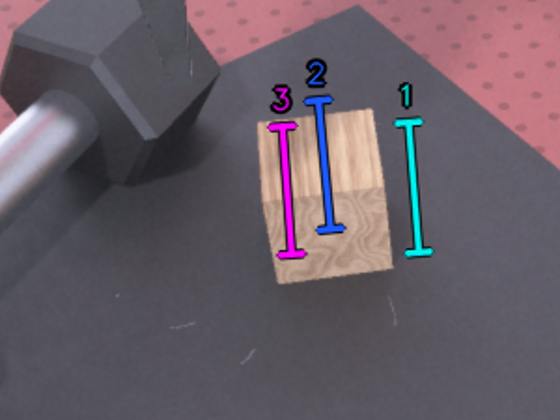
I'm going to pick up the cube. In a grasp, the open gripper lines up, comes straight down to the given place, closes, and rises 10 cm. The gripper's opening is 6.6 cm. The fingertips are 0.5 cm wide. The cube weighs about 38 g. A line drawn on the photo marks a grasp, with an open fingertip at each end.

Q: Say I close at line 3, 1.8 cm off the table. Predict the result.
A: It's held firmly, and lifts cleanly.
